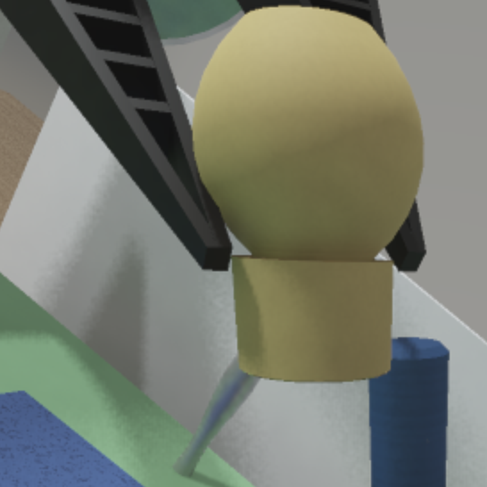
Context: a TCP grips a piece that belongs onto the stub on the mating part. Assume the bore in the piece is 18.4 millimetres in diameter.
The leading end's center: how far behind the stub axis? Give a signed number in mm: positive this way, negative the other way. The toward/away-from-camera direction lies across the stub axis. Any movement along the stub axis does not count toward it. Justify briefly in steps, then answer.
Leading end at x=316, y=367, stub at x=408, y=342
Gap along the axis ≈ 1.7 mm
Pushed straight on, it lands at x=316, y=378
Its miss has a component of 33.5 px toward the viewer
Scale that way ≈ 1.1 px/mm
Offset = 33.5 / 1.1 = 30.5 mm
=> -30.5

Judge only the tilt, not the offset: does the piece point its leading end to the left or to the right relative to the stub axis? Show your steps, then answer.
Leading end at x=316, y=367
30 mm back along its center line: x=311, y=154
If it were straight, that would be at x=302, y=153
The difference has a component of 8.0 px to the right
At about 7.14 px/mm, that's 8.0 / 7.14 = 1.1 mm
Its back end leans asin(1.1 / 30) = 2° that way, so its leading end points to the left
=> left
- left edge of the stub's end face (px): x=375, y=343
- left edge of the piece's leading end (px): x=240, y=365
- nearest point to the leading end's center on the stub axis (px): x=408, y=334
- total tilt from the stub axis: 3 degrees
